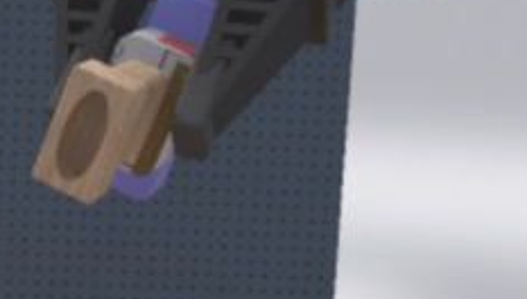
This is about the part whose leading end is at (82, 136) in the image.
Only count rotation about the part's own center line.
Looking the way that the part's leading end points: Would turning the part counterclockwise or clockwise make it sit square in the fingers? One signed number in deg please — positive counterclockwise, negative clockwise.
-19
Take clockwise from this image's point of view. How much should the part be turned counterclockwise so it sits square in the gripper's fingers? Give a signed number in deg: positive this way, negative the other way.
19
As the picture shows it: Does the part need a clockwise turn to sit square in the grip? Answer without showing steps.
no
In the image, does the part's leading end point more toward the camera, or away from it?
toward
